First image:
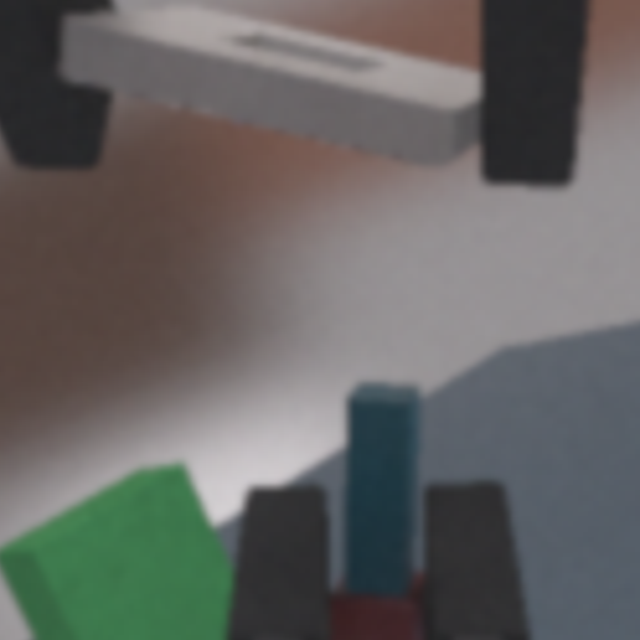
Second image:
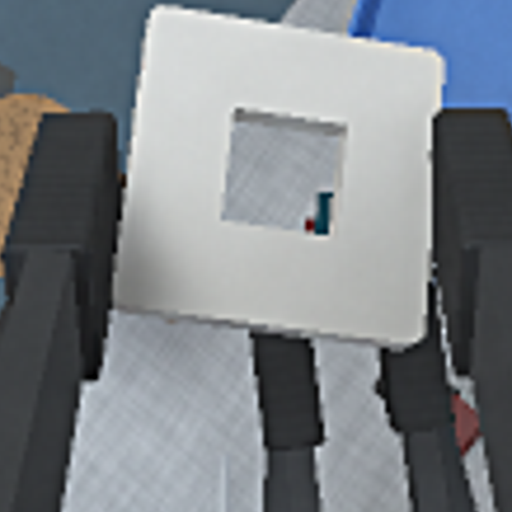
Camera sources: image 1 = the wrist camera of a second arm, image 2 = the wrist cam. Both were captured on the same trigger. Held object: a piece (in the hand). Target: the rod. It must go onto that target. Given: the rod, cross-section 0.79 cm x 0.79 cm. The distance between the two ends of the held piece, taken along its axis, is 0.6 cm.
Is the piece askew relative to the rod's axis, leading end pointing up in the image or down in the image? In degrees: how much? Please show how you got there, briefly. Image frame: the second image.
Leading end at (277, 182)
10 mm back along its center line: (291, 164)
If it were straight, that would be at (277, 163)
The difference has a component of 0.7 px down in the image
At about 7.26 px/mm, that's 0.7 / 7.26 = 0.1 mm
Its tail end leans asin(0.1 / 10) = 1° that way, so its leading end points up in the image
=> Up, 1°

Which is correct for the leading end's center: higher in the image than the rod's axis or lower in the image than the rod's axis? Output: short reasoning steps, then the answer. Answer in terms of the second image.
Leading end at (277, 182), rod at (340, 216)
Gap along the axis ≈ 34.3 mm
Pushed straight on, it lands at (277, 237)
Its miss has a component of 20.6 px down in the image
Scale that way ≈ 5.97 px/mm
Offset = 20.6 / 5.97 = 3.5 mm
=> Lower

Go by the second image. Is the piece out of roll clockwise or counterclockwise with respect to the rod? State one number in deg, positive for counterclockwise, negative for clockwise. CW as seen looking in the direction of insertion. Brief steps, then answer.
Across its leading end, its midline runs from (127, 160) to (422, 204)
Matched to the rod, that would run from (127, 163) to (422, 201)
So it's rolled about 1° clockwise
=> -1

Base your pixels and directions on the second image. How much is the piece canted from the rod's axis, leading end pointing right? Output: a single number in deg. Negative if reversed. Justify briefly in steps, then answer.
Leading end at (277, 182)
10 mm back along its center line: (291, 164)
If it were straight, that would be at (277, 163)
The difference has a component of 13.8 px right
At about 7.55 px/mm, that's 13.8 / 7.55 = 1.8 mm
Its tail end leans asin(1.8 / 10) = 10° that way, so its leading end points left
=> -10

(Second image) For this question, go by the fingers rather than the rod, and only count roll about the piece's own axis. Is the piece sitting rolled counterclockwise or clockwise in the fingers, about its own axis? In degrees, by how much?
Clockwise, 6°

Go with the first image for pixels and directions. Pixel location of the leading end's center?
(297, 105)

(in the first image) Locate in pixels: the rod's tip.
(384, 391)

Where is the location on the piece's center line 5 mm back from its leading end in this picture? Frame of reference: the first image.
(305, 60)

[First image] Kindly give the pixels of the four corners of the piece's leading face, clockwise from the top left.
(50, 76), (186, 54), (502, 129), (442, 171)

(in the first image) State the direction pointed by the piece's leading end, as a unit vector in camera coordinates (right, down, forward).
[-0.20, 0.91, 0.36]

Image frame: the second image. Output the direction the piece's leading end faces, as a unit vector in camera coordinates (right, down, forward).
[-0.18, 0.27, 0.94]

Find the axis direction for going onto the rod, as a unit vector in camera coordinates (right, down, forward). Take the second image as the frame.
[0.00, 0.29, 0.96]

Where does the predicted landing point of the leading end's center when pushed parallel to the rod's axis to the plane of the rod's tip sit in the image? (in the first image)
(297, 395)
